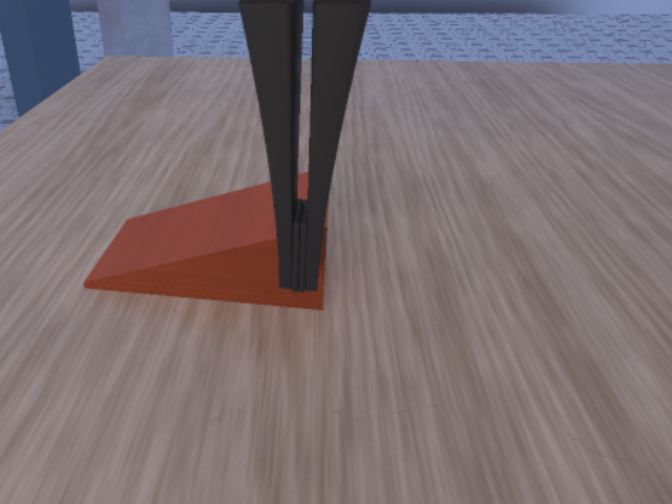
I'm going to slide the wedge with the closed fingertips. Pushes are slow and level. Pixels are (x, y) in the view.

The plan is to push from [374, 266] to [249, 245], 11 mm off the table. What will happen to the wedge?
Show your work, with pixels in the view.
In the view, it goes mostly left.
The center of mass is at [243, 239].
The push's line passes through the center of mass.
Pushing left, through the center of mass, slides it with almost no turn.
Answer: It slides along with almost no turn.
